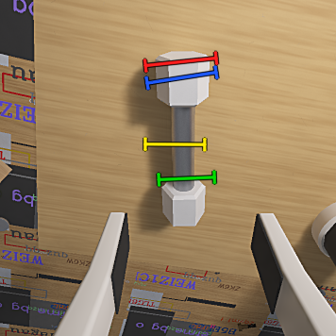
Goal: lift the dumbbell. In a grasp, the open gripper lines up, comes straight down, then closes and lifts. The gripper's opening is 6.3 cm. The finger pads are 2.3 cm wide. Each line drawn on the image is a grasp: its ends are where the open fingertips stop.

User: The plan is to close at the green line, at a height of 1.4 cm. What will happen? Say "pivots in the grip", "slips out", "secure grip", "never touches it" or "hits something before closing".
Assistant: pivots in the grip
